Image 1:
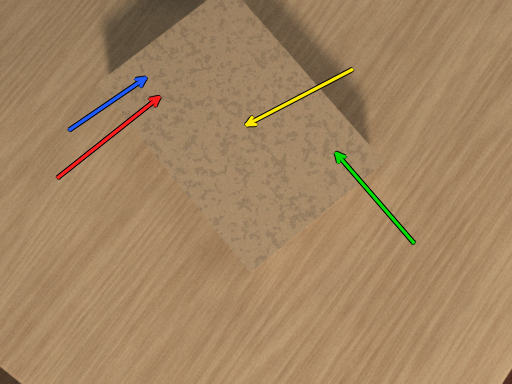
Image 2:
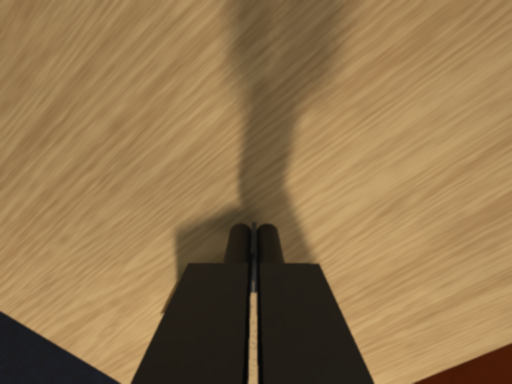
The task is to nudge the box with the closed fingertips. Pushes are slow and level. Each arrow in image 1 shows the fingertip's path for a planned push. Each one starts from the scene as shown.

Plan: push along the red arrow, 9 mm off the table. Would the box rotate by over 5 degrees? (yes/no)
yes

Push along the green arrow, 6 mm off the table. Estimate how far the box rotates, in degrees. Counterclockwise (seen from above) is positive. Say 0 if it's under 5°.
12
